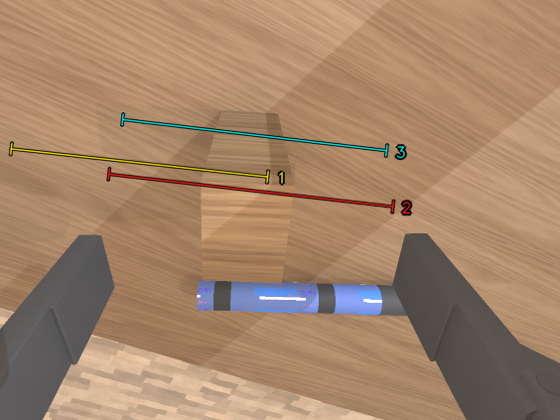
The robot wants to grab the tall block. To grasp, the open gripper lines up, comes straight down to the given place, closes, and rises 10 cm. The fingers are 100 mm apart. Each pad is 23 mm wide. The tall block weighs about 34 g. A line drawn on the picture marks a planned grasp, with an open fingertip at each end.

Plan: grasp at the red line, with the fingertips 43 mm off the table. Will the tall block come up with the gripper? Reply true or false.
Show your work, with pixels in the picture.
Open fingertips: (109, 174) and (392, 206)
Way in: clear.
The fingers overlap it by 25 mm from their tips.
Width at the pads: 24 mm
Once gripped, the pads press on it head-on.
Weight: about 34 g
Center of mass: (246, 182), 2 mm horizontally from the middle of where it's gripped
The pads can hold that.
Answer: true
